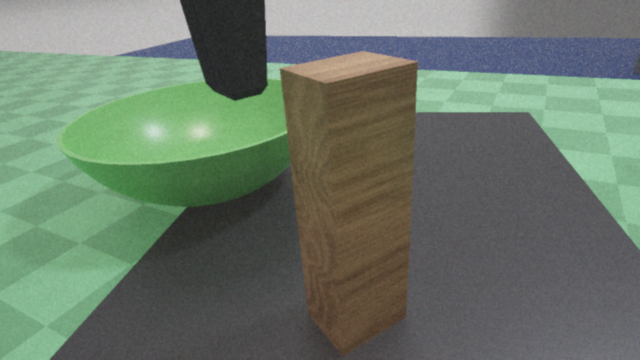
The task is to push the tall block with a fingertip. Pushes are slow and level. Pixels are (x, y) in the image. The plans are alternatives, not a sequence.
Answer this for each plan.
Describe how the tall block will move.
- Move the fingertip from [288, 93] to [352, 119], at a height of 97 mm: It starts to tip over.
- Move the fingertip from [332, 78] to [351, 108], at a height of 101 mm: It starts to tip over.
